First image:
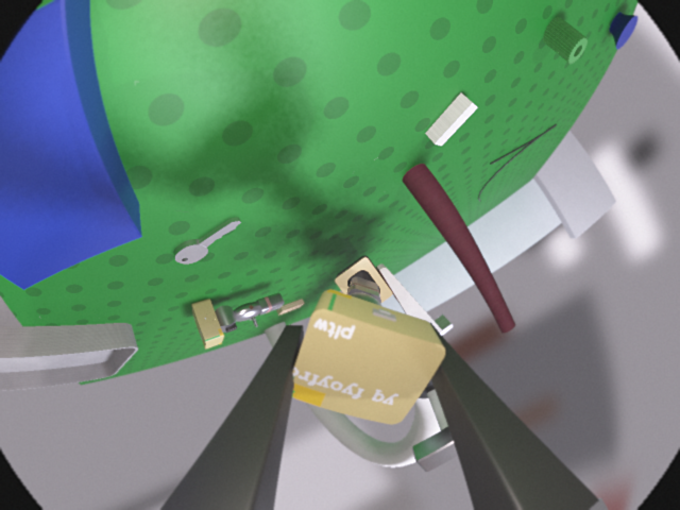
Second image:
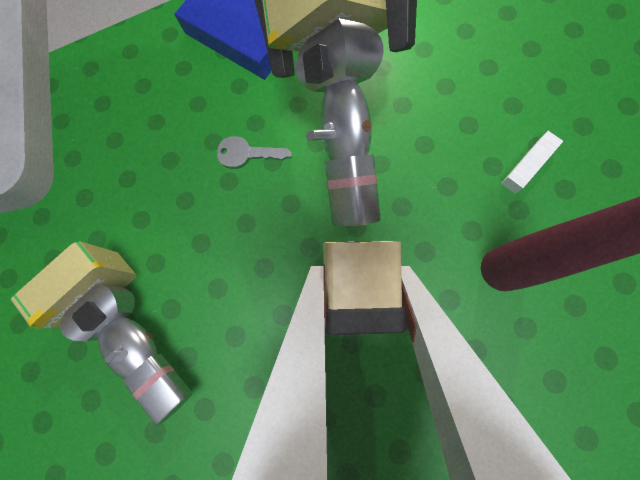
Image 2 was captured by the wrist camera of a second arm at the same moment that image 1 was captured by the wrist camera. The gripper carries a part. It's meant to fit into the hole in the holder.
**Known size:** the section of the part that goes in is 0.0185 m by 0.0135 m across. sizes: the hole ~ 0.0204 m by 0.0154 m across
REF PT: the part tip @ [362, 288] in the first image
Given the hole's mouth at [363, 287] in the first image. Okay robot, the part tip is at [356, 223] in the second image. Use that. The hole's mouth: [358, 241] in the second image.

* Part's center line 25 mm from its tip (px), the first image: [363, 302]
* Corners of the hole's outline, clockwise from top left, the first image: [345, 281], [364, 268], [381, 292], [363, 305]
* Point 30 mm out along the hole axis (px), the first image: [364, 294]
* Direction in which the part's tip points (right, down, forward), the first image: [0.09, -0.17, 0.98]
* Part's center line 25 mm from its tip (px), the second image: [349, 160]
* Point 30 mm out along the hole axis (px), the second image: [356, 166]
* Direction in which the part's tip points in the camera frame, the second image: [0.13, 0.98, 0.14]
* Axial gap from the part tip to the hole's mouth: 7.5 mm
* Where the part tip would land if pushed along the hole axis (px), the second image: [356, 241]
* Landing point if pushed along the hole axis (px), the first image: [362, 287]
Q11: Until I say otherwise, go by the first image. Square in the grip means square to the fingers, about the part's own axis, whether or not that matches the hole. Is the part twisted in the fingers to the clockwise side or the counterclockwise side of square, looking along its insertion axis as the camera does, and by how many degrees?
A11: the clockwise side, 18.8 degrees
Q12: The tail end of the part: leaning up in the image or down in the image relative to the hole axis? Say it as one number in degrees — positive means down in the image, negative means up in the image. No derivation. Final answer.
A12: 10.0
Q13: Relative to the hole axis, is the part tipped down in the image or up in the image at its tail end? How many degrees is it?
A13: 10.0° down
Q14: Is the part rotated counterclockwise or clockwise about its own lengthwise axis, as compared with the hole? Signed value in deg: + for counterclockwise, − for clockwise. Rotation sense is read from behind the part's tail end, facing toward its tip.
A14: 34.2
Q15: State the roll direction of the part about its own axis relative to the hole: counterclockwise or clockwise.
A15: Counterclockwise
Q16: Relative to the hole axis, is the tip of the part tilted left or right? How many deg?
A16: 0.5° right
